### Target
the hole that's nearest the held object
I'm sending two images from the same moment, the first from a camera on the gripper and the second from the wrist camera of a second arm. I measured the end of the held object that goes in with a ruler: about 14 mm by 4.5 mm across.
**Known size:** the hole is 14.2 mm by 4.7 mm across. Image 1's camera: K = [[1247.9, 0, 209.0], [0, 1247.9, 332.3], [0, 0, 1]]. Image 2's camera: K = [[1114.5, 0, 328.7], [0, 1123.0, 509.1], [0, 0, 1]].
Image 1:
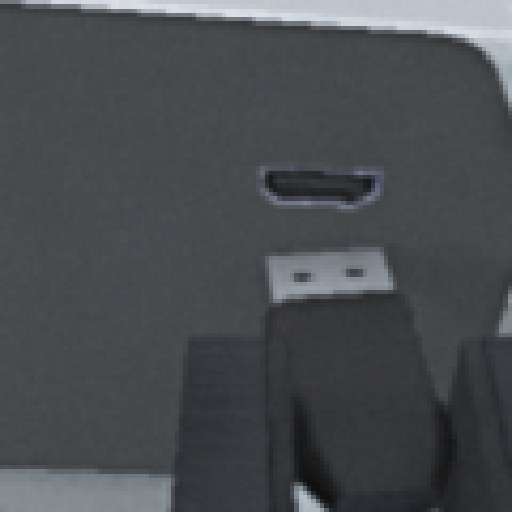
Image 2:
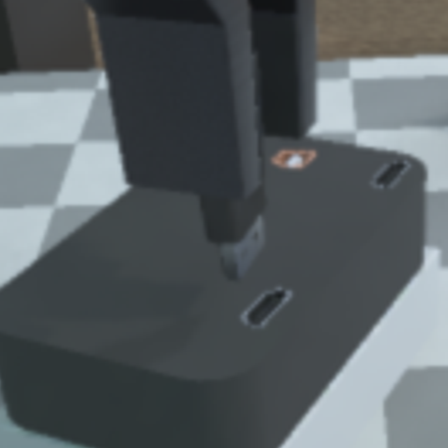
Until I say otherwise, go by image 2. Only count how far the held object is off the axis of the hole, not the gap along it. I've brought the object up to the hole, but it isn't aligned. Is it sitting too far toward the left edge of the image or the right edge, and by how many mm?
The left edge, 4 mm
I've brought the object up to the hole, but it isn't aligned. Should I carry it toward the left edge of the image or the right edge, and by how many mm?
The right edge, 4 mm
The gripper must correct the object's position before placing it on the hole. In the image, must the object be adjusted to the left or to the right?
To the right
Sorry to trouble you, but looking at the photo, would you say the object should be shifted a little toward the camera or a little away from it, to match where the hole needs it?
toward
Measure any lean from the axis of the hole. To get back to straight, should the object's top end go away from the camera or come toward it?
Away
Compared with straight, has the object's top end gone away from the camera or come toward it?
Toward
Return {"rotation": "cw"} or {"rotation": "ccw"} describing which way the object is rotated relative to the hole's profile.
{"rotation": "ccw"}
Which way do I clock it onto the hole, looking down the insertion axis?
Clockwise
